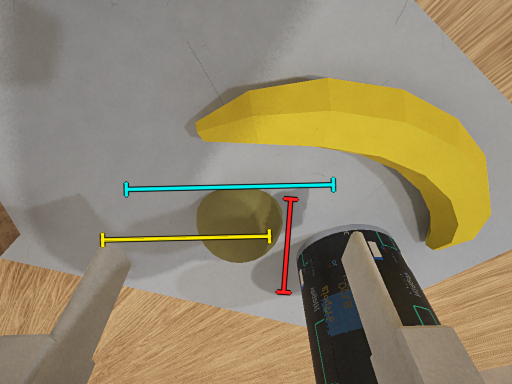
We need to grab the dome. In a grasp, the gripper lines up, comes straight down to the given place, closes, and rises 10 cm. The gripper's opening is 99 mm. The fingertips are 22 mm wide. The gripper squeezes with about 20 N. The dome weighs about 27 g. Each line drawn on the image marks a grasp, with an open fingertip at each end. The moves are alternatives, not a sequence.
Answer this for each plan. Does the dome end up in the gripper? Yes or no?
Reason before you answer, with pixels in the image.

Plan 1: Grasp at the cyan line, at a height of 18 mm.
Open fingertips: [126, 189] and [333, 184]
Way in: clear.
Between the pads: nothing. They close 10 mm to the side of it.
Answer: No

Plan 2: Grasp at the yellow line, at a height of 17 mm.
Open fingertips: [102, 239] and [269, 236]
Way in: a finger hits the dome at [271, 243].
Answer: No
